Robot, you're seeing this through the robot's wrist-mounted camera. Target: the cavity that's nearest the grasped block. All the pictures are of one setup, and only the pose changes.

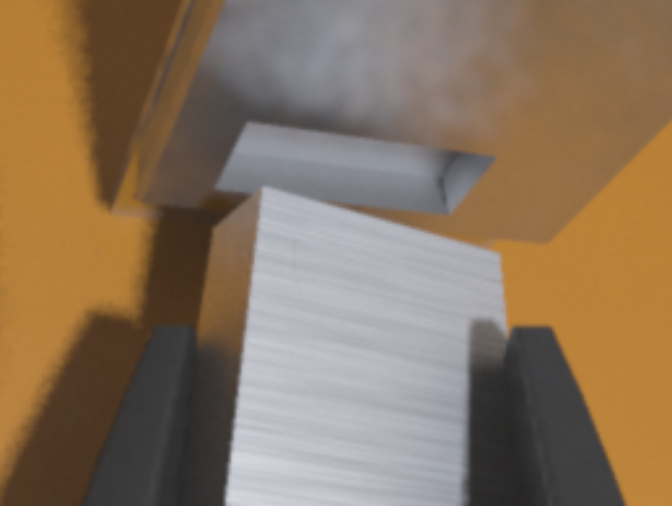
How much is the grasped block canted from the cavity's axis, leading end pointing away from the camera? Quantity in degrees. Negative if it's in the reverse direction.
-5
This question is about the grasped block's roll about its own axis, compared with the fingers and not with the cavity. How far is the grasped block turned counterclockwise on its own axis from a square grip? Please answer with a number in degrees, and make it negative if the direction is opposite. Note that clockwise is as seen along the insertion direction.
-30
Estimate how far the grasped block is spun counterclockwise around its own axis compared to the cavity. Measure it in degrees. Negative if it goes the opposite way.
-9
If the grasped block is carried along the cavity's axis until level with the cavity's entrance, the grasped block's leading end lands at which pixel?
[351, 180]

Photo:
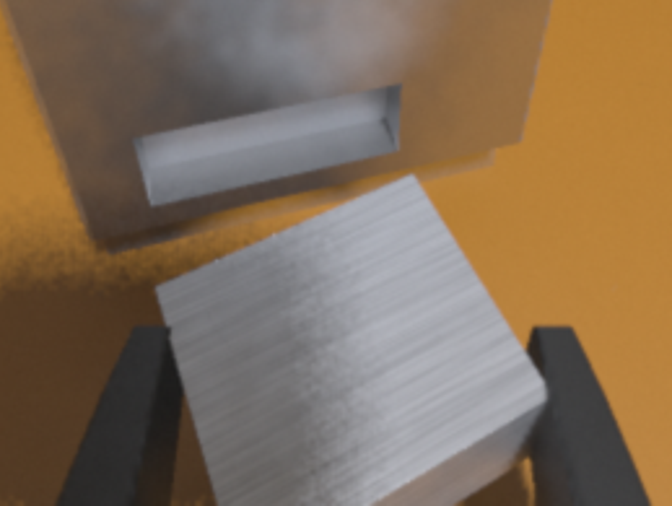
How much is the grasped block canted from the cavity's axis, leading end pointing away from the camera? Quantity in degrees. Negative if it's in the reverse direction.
2
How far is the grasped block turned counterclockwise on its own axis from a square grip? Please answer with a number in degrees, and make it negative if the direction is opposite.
1
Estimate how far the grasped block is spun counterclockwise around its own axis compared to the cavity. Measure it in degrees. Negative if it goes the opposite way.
0
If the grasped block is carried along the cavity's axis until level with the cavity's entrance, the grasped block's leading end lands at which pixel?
[277, 173]

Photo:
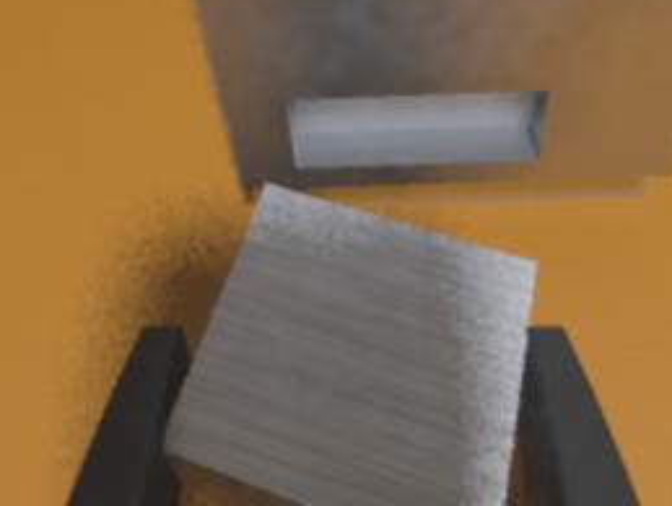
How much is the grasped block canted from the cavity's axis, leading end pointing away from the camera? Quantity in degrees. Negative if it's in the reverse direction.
-4
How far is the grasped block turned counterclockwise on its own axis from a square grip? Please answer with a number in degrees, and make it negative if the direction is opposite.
1
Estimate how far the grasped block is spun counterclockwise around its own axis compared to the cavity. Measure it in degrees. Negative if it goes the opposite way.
-3
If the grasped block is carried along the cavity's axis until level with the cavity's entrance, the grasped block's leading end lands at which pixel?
[390, 148]

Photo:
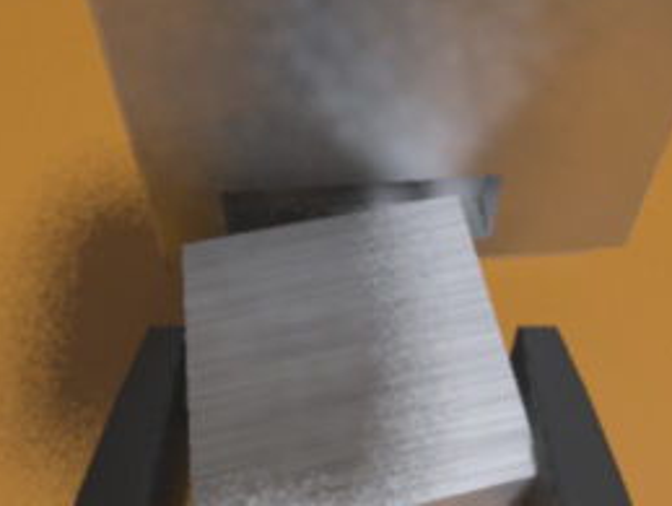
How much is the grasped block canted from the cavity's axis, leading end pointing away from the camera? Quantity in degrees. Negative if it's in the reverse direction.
-3
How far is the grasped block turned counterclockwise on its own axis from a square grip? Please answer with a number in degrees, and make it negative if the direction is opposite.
0
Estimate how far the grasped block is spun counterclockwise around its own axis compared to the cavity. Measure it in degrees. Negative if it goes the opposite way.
0
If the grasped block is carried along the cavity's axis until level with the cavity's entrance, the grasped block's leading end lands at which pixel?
[323, 225]

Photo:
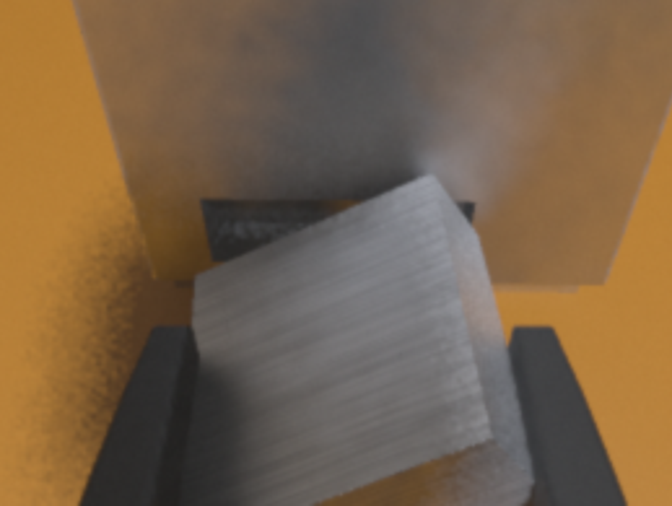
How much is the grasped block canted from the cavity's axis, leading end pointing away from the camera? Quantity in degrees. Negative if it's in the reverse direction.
6
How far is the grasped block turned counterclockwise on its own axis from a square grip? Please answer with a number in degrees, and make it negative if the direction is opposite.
28
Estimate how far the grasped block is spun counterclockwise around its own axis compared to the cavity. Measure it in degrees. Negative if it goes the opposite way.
28
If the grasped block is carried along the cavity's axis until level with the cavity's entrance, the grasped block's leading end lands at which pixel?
[338, 233]

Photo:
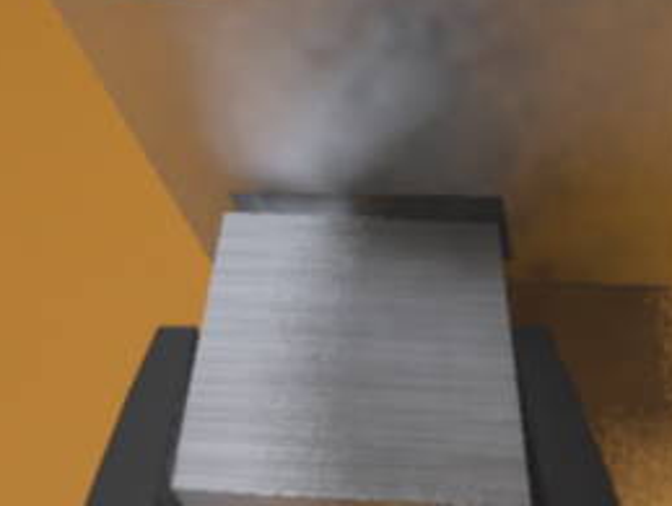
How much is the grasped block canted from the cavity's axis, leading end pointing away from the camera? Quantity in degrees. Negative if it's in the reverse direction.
6
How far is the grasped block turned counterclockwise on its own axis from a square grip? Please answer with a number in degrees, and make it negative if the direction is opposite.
0
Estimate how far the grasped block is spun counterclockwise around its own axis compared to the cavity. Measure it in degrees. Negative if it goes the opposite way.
-12
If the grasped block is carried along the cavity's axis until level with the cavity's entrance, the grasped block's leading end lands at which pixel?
[361, 233]

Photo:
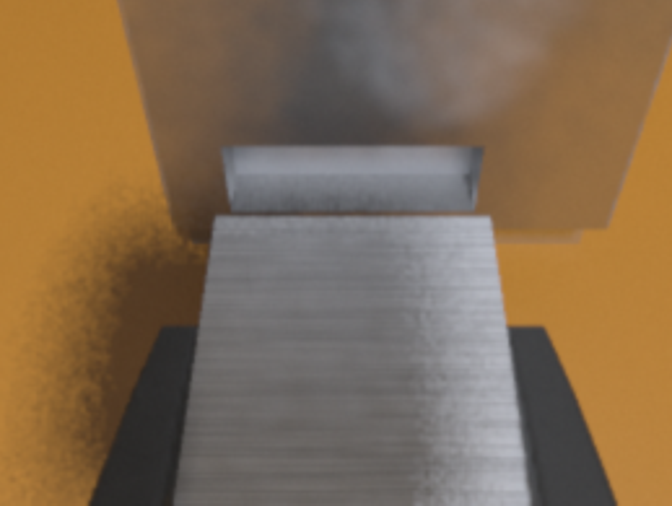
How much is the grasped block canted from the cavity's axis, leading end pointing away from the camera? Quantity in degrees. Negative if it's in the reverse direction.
0
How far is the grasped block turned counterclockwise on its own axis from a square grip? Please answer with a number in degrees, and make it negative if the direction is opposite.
0
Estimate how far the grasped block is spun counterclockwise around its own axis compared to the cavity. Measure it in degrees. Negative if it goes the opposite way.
0
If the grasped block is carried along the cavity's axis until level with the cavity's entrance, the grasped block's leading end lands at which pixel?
[352, 179]

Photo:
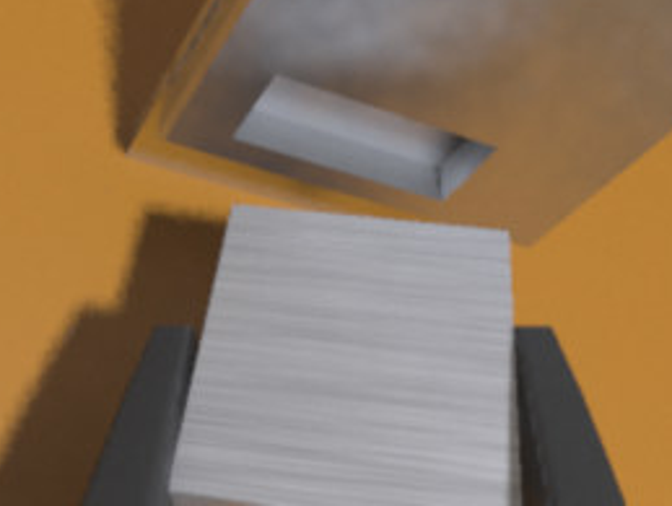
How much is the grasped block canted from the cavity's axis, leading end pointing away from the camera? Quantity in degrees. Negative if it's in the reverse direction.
-3
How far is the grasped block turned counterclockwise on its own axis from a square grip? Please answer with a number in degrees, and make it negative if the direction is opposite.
0
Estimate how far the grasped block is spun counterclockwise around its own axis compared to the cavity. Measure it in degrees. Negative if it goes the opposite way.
27
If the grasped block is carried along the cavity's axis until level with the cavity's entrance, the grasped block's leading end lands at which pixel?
[366, 142]
